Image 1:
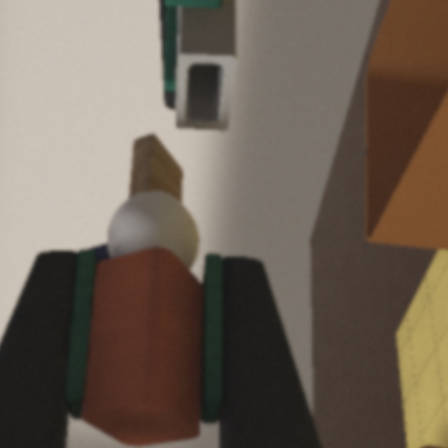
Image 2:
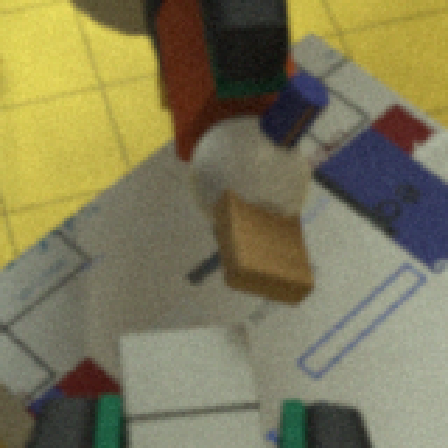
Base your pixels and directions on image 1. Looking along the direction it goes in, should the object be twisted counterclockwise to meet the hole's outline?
No.
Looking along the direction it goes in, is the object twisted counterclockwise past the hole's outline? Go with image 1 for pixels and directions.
Yes.
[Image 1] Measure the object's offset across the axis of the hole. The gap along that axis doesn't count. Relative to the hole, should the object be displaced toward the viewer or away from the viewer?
Toward the viewer
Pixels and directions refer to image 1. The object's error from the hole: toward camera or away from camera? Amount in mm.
Away from camera, 10 mm.
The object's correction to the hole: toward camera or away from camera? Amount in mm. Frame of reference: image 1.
Toward camera, 10 mm.
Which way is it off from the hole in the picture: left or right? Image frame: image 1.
Left
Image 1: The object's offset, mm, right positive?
-7 mm
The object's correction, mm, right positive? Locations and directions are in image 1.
7 mm
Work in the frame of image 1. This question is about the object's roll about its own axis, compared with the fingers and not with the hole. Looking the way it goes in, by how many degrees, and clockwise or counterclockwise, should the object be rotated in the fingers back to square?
It should be rotated 30° clockwise back to square.
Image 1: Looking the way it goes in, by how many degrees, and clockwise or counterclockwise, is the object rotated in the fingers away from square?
It's rotated 30° counterclockwise away from square.
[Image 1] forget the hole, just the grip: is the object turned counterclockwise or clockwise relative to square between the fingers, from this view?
counterclockwise
